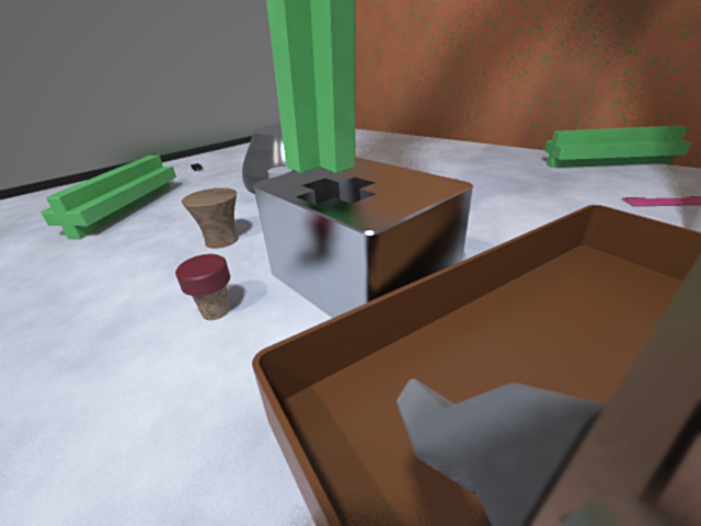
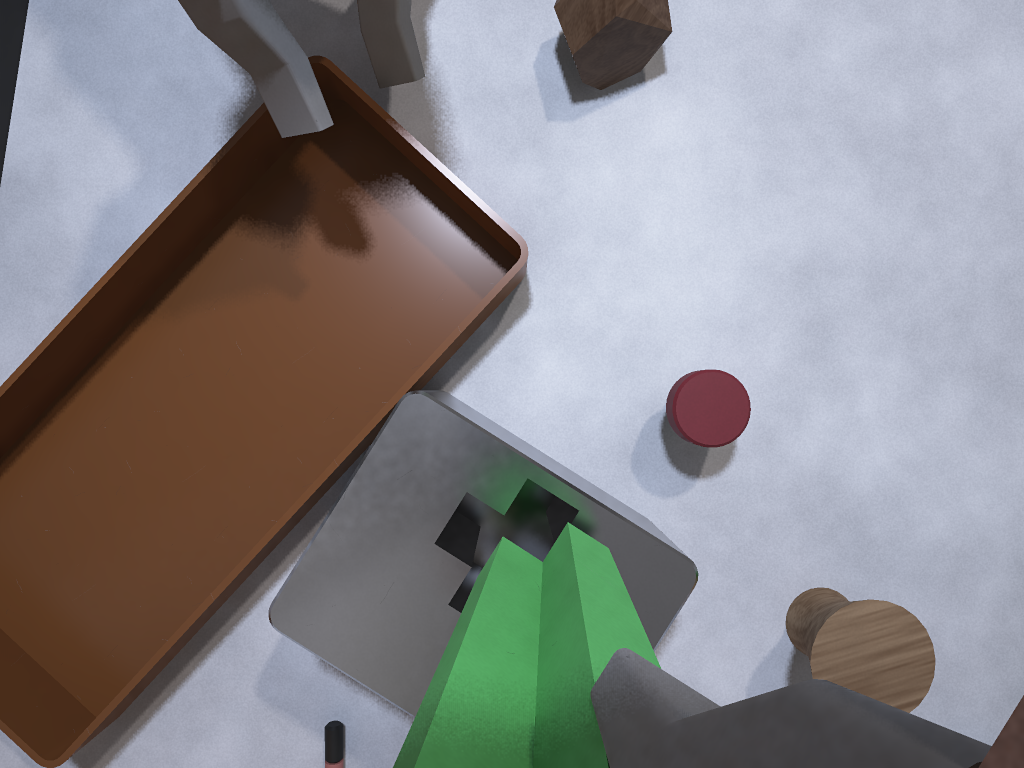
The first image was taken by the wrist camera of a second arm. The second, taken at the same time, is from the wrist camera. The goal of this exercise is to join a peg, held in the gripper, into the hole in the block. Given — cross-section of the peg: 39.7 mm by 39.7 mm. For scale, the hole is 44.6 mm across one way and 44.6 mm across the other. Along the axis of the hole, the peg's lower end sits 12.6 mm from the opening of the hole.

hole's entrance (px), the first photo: (337, 189)
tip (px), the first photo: (322, 163)
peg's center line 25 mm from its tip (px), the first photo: (319, 116)
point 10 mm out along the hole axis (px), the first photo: (335, 171)
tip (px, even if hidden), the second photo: (550, 594)
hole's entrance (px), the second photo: (513, 557)
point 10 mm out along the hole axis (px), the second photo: (513, 566)
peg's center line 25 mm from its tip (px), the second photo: (550, 621)
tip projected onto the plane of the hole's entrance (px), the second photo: (547, 582)
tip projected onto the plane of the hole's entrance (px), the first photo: (324, 184)
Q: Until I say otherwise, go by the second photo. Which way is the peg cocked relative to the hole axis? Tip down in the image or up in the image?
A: down
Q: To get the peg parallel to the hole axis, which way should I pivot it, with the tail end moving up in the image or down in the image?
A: down
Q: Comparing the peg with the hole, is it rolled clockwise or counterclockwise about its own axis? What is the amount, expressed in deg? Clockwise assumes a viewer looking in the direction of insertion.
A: 0 deg
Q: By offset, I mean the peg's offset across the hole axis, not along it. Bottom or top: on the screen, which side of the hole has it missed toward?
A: bottom
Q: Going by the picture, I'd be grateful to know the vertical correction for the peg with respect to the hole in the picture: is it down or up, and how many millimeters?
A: Up, 7.3 mm
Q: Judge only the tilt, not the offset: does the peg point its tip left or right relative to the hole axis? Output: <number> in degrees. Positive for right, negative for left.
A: +3
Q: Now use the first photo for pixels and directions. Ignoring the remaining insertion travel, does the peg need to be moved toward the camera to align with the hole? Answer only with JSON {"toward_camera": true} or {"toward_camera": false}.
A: {"toward_camera": true}
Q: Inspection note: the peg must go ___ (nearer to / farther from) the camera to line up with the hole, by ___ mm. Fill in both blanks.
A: Nearer to, 10.3 mm
